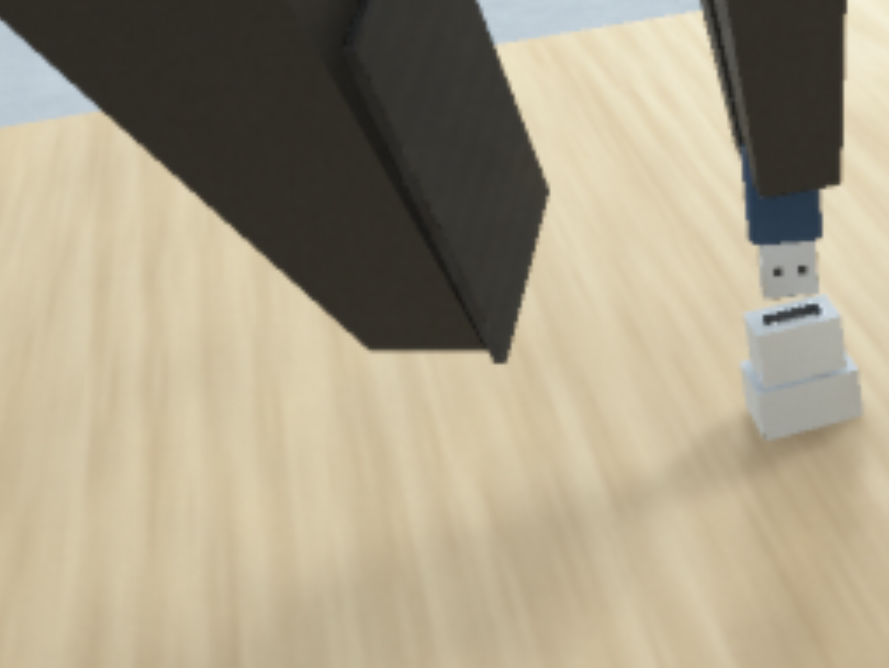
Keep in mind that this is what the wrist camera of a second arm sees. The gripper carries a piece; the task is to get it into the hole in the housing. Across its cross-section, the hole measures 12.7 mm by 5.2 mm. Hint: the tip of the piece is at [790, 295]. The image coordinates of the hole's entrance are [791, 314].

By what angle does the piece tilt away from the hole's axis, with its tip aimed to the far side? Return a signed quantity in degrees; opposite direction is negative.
-17
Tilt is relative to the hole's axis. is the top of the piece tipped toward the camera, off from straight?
no
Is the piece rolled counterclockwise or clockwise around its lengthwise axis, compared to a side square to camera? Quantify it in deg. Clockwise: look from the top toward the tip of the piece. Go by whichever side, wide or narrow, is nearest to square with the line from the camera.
Hard to tell from this view: probably between 13 degrees clockwise and 17 degrees counterclockwise. A closer look or another angle would help.
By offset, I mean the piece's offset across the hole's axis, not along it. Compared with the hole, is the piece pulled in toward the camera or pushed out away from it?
Pushed out
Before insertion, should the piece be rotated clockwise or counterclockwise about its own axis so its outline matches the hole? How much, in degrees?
Unclear from this view: probably between 21 degrees clockwise and 9 degrees counterclockwise. I'd look again from closer, or from another side.
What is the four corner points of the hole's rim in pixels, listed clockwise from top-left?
[760, 316], [816, 302], [823, 313], [766, 326]
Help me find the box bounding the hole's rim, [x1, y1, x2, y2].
[760, 302, 823, 326]
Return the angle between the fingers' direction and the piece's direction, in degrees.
17 degrees
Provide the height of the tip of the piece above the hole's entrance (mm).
2.9 mm
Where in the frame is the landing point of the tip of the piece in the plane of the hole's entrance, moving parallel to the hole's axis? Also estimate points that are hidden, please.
[791, 306]
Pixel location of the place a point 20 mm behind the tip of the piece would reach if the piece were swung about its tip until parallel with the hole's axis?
[779, 211]
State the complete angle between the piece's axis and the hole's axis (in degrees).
17 degrees
